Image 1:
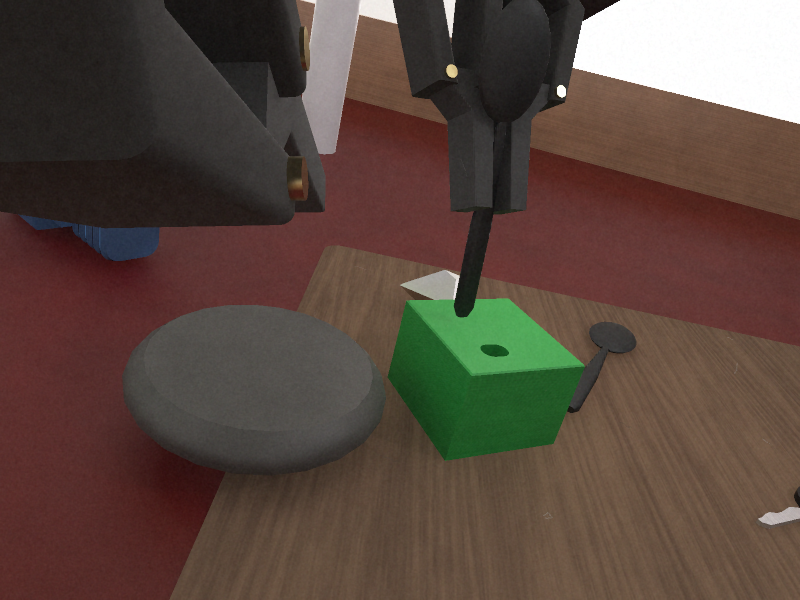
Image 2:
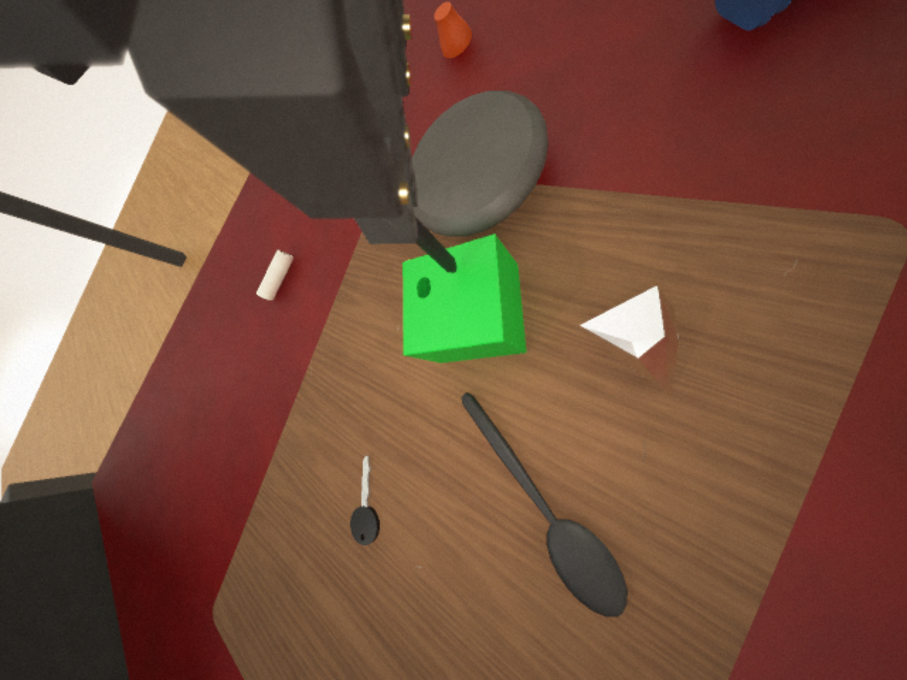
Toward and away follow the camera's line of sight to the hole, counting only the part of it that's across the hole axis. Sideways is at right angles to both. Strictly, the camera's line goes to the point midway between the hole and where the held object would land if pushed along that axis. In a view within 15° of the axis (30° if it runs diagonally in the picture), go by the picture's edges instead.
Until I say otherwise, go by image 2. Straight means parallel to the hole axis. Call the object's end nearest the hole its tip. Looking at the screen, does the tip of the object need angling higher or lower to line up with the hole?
Higher
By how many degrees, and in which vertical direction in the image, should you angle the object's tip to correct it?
4° up
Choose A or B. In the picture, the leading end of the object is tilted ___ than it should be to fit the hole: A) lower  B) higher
A
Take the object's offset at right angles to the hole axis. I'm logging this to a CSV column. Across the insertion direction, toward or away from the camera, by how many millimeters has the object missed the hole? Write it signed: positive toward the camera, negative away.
12.8
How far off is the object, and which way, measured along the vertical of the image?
17.1 mm toward the top
